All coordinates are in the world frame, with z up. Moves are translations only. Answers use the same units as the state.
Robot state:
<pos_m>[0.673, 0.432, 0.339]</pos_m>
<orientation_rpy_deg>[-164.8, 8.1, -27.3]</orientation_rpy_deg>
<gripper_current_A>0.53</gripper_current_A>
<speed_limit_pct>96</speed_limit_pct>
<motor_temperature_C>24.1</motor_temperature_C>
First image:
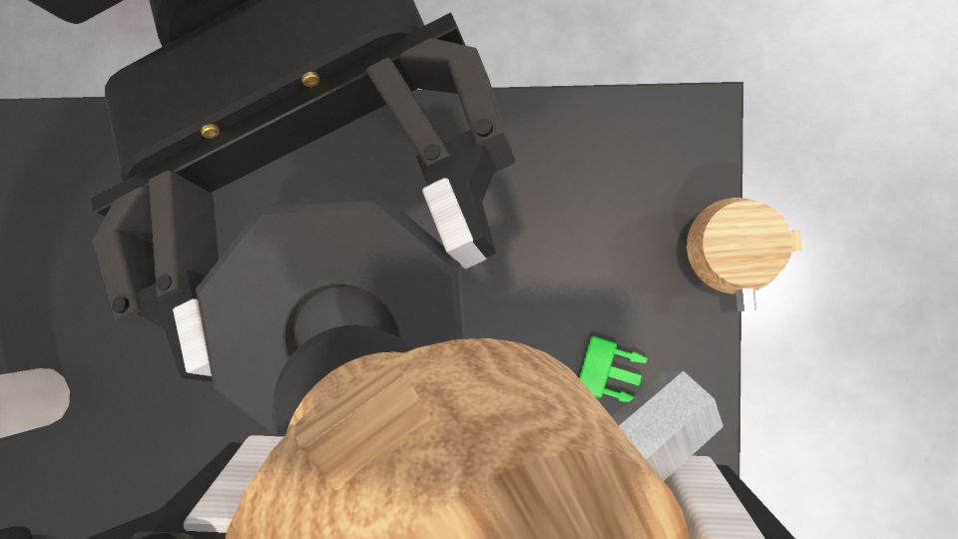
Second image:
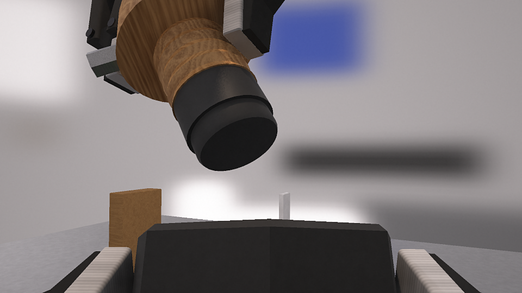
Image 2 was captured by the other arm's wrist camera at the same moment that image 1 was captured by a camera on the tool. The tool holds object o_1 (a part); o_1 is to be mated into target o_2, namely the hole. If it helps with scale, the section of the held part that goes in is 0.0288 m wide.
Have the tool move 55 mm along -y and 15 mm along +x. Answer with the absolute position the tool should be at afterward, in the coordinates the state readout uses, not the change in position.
[0.688, 0.377, 0.339]
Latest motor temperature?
24.1 C
